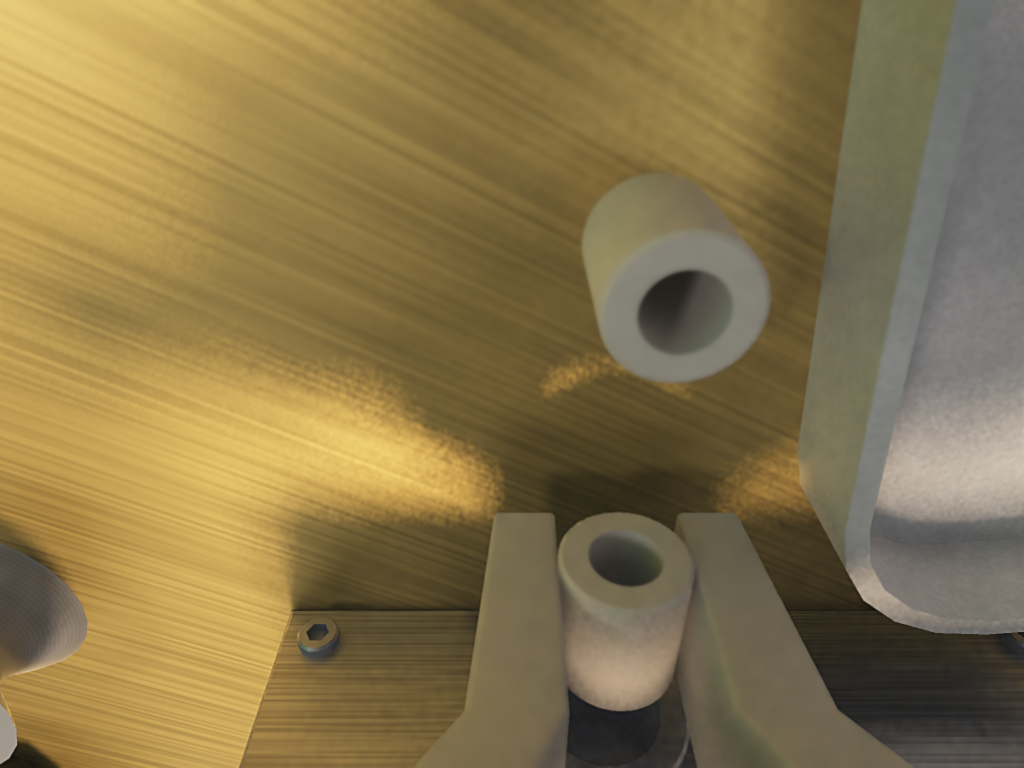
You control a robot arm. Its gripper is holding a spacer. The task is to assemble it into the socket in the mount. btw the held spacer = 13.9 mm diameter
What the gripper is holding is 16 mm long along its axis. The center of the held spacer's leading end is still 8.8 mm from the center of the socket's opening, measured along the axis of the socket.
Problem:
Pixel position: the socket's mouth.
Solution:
(601, 707)
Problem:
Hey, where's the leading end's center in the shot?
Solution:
(613, 654)
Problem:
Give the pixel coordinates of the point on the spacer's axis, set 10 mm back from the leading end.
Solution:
(620, 595)
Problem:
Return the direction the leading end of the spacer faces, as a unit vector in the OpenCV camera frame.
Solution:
[0.00, 0.84, 0.54]
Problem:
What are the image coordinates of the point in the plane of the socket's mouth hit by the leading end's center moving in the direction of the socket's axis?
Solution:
(607, 699)
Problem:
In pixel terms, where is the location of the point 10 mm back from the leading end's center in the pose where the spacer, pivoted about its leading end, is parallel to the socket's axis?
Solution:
(620, 595)
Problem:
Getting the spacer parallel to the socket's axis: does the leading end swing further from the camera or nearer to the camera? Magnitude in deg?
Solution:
0 deg
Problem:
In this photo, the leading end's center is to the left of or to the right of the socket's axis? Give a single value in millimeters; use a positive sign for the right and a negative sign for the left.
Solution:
1
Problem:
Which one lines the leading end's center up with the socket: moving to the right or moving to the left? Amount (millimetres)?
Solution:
1 mm left
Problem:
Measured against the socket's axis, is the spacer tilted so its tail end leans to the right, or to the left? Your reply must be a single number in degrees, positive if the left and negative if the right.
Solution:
0
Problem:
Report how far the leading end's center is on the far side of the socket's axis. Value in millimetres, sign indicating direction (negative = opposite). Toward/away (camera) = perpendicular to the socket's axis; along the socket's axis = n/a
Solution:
1
